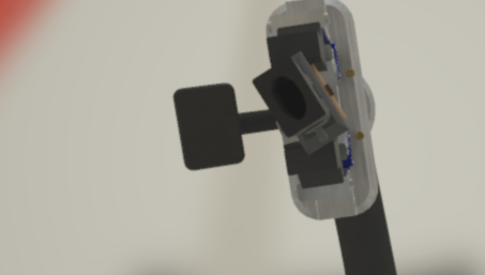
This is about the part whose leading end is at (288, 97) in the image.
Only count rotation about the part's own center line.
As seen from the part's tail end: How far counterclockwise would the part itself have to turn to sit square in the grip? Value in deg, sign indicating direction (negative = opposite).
23.6
